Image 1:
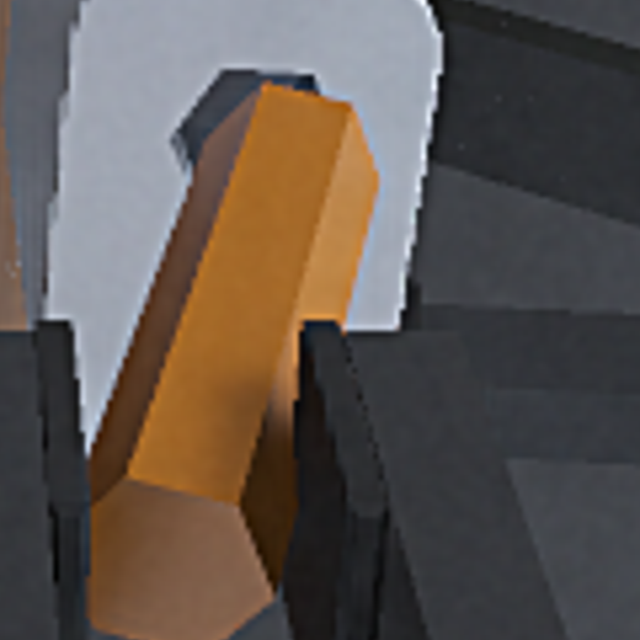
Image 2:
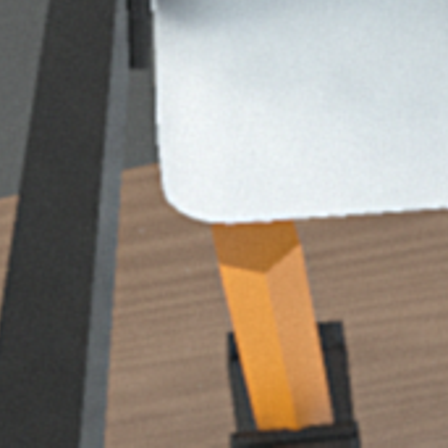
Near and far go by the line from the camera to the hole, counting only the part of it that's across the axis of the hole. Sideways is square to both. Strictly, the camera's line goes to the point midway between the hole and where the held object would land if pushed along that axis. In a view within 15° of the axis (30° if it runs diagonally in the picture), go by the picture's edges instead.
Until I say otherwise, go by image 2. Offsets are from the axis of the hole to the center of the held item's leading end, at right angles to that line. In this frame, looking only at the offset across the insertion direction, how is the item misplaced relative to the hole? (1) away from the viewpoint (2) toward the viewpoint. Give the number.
2

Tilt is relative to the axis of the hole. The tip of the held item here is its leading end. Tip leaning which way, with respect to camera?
Toward the camera.

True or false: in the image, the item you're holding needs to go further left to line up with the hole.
False

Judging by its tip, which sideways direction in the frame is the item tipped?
Left

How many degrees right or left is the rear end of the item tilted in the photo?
7.3° right.
